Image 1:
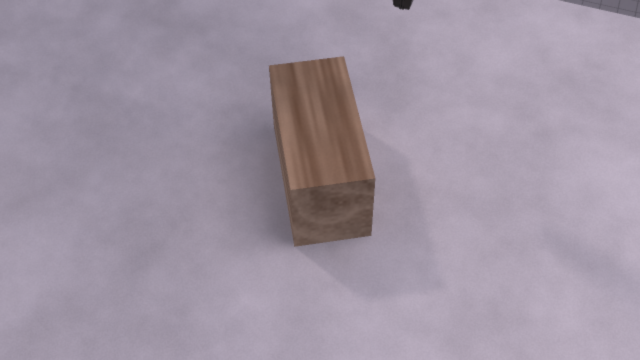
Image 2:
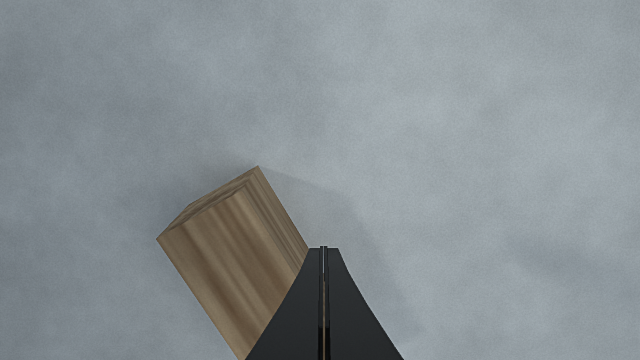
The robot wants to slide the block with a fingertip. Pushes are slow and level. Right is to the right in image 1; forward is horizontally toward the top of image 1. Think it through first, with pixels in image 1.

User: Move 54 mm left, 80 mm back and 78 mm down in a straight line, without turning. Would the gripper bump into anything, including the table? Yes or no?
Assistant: Path of the gripper's tip: [404, 3] to [290, 241]
Height above the table: 100 mm to 22 mm
After 82 mm, a finger hits the block at [324, 169].
Answer: Yes
